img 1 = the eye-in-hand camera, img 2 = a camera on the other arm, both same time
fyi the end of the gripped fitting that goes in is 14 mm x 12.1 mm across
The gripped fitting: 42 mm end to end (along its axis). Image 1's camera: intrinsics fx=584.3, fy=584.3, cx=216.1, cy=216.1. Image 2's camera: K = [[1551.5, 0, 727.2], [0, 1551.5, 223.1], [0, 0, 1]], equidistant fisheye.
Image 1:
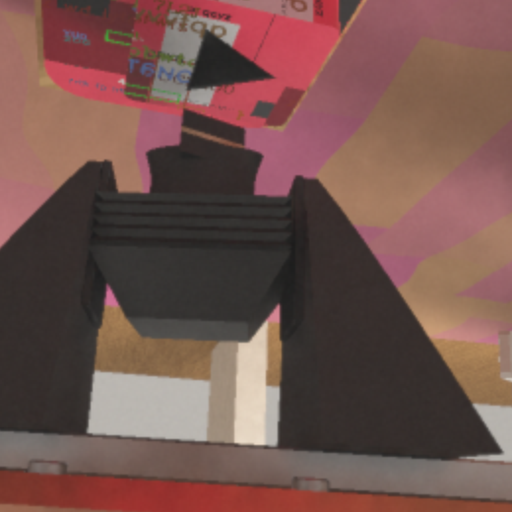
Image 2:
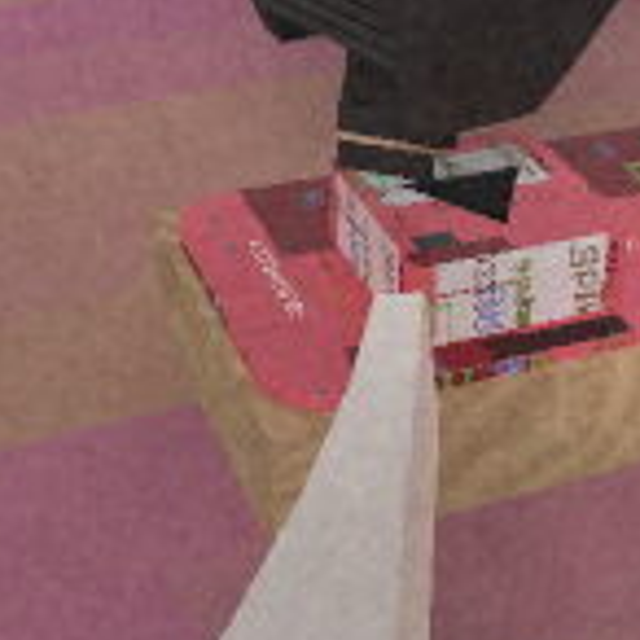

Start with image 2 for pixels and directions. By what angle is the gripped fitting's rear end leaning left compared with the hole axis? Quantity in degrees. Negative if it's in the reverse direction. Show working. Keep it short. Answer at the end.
Tip at (396, 164)
10 mm back along its center line: (397, 96)
If it were straight, that would be at (397, 96)
The difference has a component of 0.2 px left
At about 7.44 px/mm, that's 0.2 / 7.44 = 0.0 mm
Its rear end leans asin(0.0 / 10) = 0° that way
=> 0
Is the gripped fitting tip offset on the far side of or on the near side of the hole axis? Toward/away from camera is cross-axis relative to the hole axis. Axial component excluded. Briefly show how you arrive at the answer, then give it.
Image 2: tip at (396, 164), hole at (475, 191)
Image 1: tip at (206, 127), hole at (222, 67)
Let g be the gap along the axis, d the offset away from image 2's camera, and s the offset to the right in image 2
s ≈ -11.0 mm
In image 2 it looks 3.4 mm out along the axis: 0.89 g + 0.45 d + 0.01 s = 3.4
In image 1 it looks -2.4 mm across the axis (right is positive): -0.83 d + 0.56 s = -2.4
Solving: g = 6.2 mm, d = -4.5 mm
=> Near side
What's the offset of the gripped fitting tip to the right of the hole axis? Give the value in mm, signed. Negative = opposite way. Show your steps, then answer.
Tip at (396, 164), hole at (475, 191)
Gap along the axis ≈ 6.2 mm
Pushed straight in, it lands at (396, 204)
Its miss has a component of 78.5 px left
Scale that way ≈ 7.13 px/mm
Offset = 78.5 / 7.13 = 11.0 mm
=> -11.0
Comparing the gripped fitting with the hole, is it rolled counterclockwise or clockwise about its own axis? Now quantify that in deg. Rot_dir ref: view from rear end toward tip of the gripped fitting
Counterclockwise, 17 deg
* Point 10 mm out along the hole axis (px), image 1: (219, 110)
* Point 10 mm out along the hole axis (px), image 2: (477, 126)
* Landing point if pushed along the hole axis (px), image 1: (208, 102)
